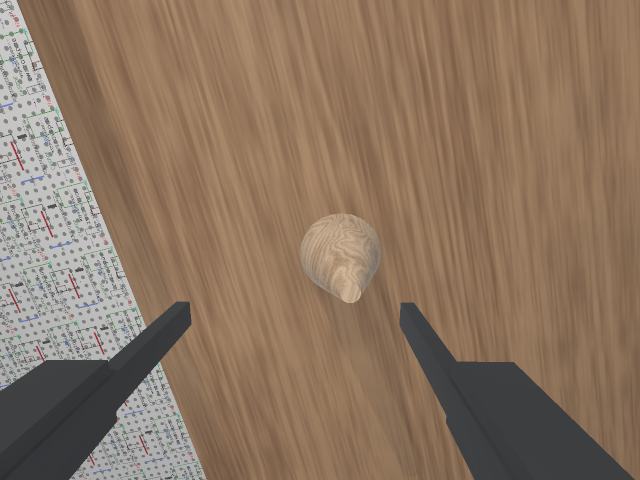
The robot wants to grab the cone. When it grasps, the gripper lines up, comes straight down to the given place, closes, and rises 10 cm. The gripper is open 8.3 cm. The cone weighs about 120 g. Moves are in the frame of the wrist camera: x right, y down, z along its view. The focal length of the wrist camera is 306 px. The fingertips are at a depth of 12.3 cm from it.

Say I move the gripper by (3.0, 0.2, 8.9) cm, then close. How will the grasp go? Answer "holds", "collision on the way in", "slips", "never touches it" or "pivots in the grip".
holds

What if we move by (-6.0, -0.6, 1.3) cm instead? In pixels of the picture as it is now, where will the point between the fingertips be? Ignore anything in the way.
(161, 291)

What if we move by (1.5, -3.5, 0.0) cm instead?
(333, 223)

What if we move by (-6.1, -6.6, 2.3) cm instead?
(170, 162)

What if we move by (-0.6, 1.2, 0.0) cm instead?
(280, 343)
